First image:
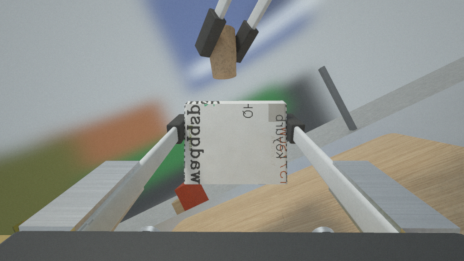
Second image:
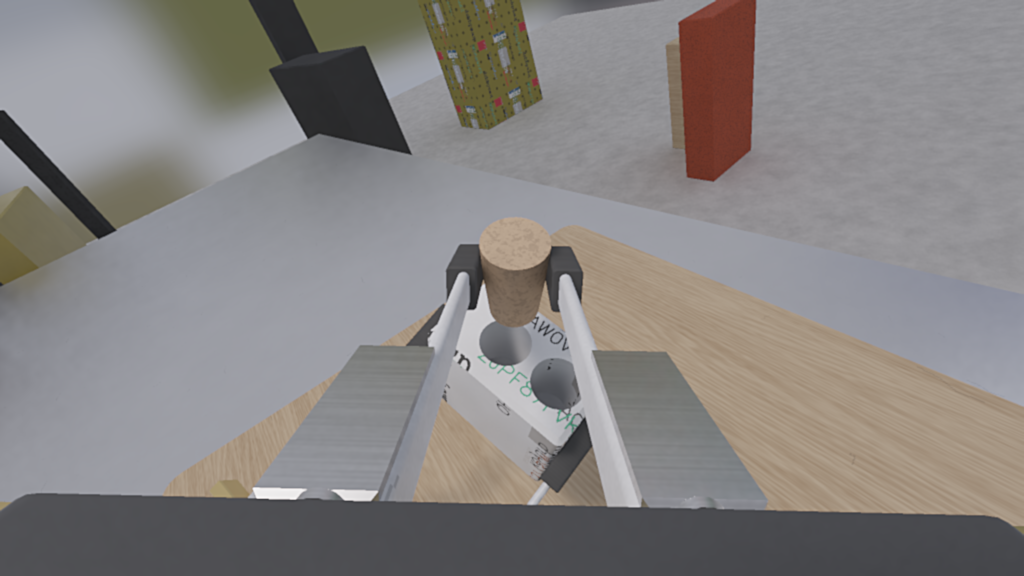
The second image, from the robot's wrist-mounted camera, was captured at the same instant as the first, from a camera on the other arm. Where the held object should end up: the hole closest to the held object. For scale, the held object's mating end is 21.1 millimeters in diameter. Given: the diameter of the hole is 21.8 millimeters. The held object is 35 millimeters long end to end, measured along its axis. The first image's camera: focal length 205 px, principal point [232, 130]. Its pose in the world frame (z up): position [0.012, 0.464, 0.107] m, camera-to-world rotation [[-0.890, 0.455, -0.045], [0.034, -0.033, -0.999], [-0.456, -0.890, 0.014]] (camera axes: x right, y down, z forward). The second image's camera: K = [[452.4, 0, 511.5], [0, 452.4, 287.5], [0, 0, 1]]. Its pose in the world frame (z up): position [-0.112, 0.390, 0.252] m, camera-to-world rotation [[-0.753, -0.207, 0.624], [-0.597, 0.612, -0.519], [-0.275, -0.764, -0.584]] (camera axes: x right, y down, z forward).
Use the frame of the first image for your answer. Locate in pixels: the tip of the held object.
[224, 76]
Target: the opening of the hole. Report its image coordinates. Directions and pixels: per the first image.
[225, 104]
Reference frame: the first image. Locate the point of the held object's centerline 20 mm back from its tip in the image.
[222, 50]
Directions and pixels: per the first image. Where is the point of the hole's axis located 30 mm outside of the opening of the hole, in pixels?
[225, 65]
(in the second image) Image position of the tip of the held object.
[513, 306]
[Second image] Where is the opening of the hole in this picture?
[505, 341]
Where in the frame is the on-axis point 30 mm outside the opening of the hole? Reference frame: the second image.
[512, 300]
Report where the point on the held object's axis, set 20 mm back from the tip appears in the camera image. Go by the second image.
[514, 272]
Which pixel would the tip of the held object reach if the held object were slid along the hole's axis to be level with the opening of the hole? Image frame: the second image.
[508, 336]
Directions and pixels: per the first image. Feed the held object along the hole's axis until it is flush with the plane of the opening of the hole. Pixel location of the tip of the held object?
[224, 105]
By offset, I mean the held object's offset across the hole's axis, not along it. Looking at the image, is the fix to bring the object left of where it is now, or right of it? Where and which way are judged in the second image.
The fix is to bring it left.
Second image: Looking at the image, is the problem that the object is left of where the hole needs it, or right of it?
It's right of it.
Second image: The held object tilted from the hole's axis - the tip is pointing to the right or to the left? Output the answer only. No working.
right
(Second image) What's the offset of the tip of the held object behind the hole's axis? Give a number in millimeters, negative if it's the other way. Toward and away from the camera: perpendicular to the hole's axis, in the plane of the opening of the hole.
+3
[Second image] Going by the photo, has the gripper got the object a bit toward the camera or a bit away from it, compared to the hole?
A bit away from the camera, 3 mm.
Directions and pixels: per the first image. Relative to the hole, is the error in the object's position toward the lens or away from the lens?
Away from the lens
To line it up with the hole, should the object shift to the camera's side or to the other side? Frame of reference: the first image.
the camera's side
